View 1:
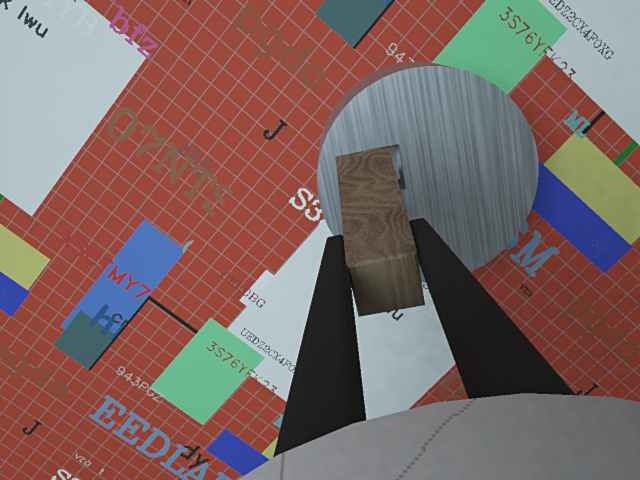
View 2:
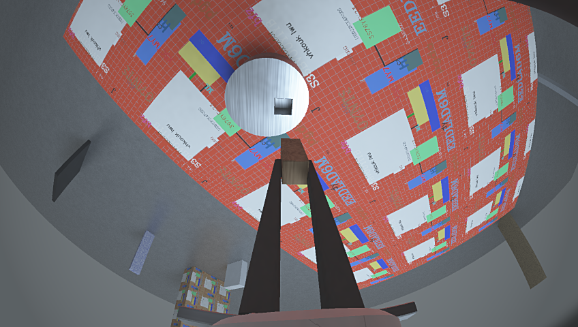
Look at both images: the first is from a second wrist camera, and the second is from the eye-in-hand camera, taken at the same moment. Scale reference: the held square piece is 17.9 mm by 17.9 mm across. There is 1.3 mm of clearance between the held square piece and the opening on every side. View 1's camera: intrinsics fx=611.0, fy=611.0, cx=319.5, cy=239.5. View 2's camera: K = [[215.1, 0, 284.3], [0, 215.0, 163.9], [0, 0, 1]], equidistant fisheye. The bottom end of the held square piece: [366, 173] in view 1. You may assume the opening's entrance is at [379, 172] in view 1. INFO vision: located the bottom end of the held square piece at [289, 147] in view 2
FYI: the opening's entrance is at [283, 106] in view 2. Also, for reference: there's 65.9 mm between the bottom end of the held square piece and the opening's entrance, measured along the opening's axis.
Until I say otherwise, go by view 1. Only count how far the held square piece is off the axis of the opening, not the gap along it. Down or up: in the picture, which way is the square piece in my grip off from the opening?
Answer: up

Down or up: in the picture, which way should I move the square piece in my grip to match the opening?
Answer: down

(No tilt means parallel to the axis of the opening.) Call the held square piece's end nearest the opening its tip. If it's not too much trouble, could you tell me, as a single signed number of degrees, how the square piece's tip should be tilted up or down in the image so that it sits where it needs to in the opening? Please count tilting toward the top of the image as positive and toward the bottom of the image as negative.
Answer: -16°

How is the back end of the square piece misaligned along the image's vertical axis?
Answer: Tilted down

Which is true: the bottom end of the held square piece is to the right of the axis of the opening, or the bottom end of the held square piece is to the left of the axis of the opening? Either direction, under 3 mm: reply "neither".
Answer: Left

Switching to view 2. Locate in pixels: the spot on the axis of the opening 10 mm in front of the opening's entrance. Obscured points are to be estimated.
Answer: [283, 109]

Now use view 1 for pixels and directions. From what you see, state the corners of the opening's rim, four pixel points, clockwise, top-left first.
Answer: [353, 154], [398, 145], [405, 189], [361, 198]

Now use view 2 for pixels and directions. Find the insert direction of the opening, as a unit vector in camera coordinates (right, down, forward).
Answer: [0.00, -0.60, 0.80]

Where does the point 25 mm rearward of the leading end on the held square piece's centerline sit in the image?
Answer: [291, 155]

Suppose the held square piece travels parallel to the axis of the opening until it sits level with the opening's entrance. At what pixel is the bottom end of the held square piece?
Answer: [288, 118]

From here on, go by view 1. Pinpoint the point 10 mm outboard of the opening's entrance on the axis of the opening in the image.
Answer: [381, 176]

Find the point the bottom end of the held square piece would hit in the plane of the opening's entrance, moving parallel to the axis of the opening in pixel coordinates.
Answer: [357, 142]

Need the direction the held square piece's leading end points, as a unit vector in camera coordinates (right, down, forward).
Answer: [-0.02, -0.56, 0.83]

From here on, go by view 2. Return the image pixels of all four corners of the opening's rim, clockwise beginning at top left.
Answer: [274, 98], [292, 99], [291, 114], [274, 114]

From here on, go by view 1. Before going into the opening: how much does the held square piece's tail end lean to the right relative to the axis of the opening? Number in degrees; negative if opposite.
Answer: +2

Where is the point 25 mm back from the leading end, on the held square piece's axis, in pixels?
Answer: [373, 211]
